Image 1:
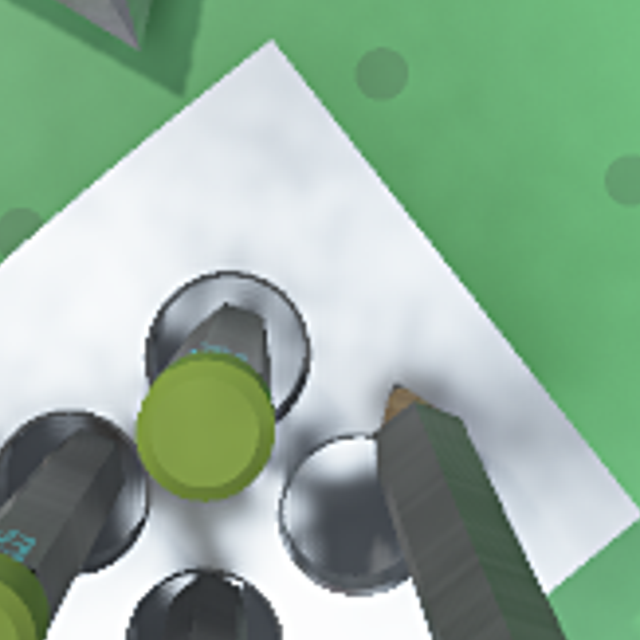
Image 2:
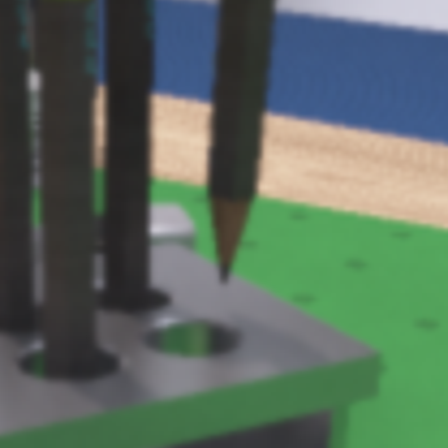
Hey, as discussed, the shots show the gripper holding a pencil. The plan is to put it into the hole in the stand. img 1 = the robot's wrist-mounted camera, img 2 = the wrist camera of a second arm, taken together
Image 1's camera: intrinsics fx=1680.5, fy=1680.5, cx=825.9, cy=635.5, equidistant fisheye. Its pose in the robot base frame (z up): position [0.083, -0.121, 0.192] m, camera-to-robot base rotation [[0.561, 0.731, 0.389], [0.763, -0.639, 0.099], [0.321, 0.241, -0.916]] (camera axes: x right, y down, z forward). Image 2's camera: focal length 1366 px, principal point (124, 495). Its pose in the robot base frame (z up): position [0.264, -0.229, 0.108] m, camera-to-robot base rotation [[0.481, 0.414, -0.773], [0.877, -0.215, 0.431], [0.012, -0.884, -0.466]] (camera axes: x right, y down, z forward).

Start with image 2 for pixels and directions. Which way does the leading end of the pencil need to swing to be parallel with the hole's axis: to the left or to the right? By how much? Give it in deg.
right, 1 deg
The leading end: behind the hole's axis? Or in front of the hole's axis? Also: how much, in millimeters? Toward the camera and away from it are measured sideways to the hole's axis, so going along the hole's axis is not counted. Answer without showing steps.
behind, 12 mm
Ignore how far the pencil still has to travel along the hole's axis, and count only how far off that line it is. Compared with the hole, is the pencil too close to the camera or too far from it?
Too far
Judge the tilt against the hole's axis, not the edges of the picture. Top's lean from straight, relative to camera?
13° toward the camera.
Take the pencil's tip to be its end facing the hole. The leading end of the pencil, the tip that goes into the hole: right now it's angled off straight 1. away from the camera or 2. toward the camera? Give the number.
1
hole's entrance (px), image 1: (359, 515)
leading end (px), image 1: (396, 387)
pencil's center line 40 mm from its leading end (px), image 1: (469, 574)
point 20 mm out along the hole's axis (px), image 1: (373, 558)
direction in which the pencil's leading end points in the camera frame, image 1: [-0.35, -0.45, 0.82]
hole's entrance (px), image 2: (190, 336)
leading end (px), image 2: (223, 283)
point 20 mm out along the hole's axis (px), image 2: (196, 198)
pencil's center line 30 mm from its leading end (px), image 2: (239, 91)
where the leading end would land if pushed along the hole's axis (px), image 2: (222, 309)
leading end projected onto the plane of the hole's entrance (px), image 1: (393, 383)
